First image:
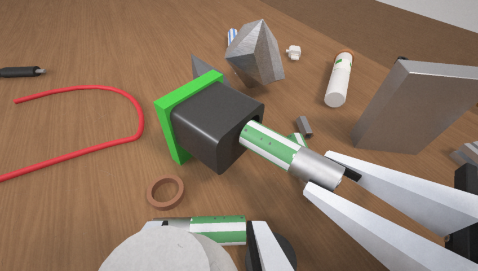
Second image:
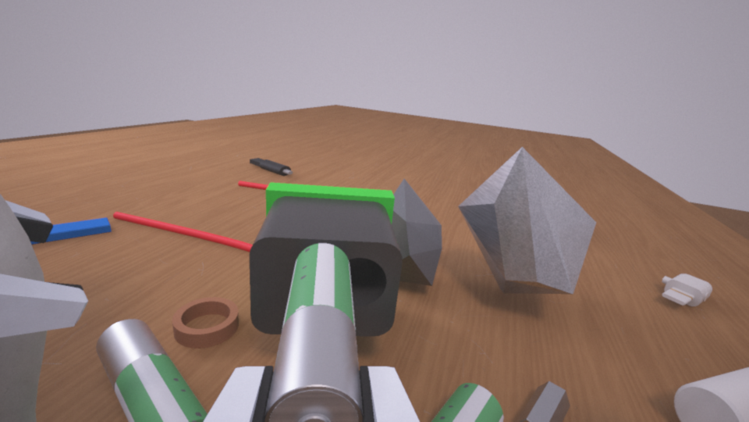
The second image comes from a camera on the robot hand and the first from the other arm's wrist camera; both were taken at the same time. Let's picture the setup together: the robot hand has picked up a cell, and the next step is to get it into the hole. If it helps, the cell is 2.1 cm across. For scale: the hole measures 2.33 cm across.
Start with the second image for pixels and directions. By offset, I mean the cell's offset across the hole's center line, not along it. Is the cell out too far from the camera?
No

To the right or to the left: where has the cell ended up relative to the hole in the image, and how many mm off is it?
To the left, 14.4 mm

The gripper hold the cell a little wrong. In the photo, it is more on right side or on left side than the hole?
Left side
